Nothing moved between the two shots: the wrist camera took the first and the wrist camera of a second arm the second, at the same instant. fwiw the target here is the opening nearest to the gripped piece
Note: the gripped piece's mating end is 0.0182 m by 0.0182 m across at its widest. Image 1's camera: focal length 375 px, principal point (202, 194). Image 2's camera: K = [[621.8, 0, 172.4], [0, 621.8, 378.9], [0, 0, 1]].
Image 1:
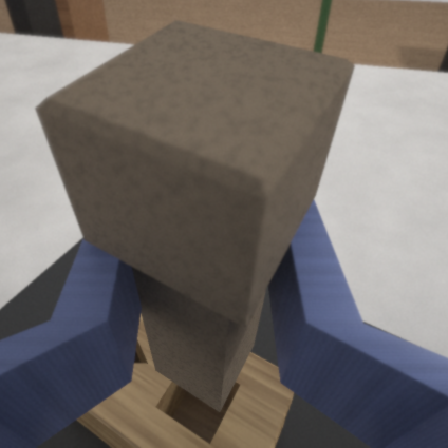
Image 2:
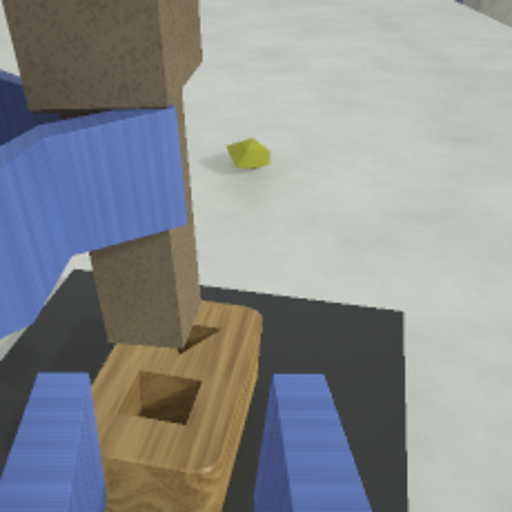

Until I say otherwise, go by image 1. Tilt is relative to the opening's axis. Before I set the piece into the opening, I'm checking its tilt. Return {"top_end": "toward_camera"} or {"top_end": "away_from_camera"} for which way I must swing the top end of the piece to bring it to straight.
{"top_end": "away_from_camera"}
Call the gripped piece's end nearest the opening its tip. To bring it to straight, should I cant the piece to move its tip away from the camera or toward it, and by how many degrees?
Tip toward the camera, 6°
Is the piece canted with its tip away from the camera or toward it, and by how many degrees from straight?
Tip away from the camera, 6°
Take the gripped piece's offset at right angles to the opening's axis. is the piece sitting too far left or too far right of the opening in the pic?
too far right
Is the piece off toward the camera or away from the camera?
toward the camera
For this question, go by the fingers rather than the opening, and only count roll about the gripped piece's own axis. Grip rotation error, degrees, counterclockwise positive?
-30°
